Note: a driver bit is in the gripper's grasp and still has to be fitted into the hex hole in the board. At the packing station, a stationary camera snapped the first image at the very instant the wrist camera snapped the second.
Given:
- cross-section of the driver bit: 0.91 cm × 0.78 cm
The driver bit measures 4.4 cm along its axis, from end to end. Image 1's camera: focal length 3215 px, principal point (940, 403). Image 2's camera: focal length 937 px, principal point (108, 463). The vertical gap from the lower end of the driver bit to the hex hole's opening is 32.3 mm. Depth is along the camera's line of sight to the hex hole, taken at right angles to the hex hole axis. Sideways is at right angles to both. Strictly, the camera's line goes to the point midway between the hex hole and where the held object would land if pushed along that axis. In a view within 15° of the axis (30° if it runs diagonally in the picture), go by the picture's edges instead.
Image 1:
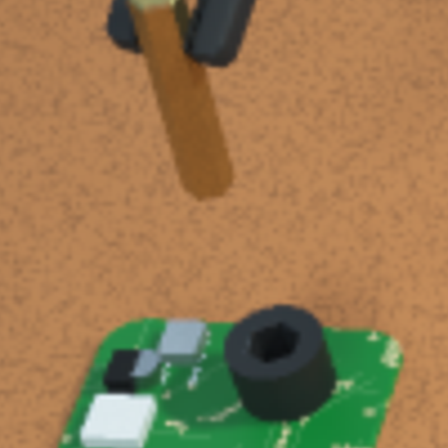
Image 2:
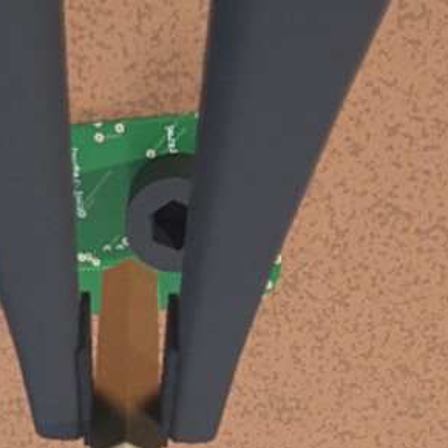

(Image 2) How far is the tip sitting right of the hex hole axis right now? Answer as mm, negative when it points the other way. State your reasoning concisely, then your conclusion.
Tip at (129, 284), hex hole at (175, 226)
Gap along the axis ≈ 32.3 mm
Pushed straight in, it lands at (140, 193)
Its miss has a component of 37.1 px left
Scale that way ≈ 5.78 px/mm
Offset = 37.1 / 5.78 = 6.4 mm
Answer: -6.4
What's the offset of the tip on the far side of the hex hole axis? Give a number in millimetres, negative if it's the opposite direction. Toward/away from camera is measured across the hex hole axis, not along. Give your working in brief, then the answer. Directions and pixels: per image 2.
Image 2: tip at (129, 284), hex hole at (175, 226)
Image 1: tip at (209, 184), hex hole at (273, 341)
Let g be the gap along the axis, d the offset away from image 2's camera, and s the offset to the right in image 2
s ≈ -6.4 mm
In image 2 it looks 8.2 mm out along the axis: 0.42 g + 0.91 d + 0.04 s = 8.2
In image 1 it looks 28.7 mm out along the axis: 0.71 g - 0.55 d - 0.44 s = 28.7
Solving: g = 32.2 mm, d = -5.5 mm
Answer: -5.5
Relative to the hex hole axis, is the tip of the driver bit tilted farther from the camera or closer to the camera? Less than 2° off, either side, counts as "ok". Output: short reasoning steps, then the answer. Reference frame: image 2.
If it were straight, the driver bit would be seen about 28° from end-on
It's seen about 28° from end-on
Its rear end leans 28 - 28 = 0°
Answer: ok
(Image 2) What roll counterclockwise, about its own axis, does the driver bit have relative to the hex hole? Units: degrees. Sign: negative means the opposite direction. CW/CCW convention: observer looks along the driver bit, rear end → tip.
-8
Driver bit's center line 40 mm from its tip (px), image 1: (159, 10)
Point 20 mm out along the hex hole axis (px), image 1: (246, 263)
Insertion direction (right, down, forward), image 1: [0.07, 0.66, 0.75]
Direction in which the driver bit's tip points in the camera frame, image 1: [0.03, 0.65, 0.76]
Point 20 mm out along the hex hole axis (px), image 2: (172, 281)
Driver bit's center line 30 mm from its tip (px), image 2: (126, 403)
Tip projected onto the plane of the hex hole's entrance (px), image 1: (254, 312)
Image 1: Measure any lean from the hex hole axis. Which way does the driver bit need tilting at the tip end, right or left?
Right
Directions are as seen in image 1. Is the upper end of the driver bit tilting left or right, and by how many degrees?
Right, 2 degrees
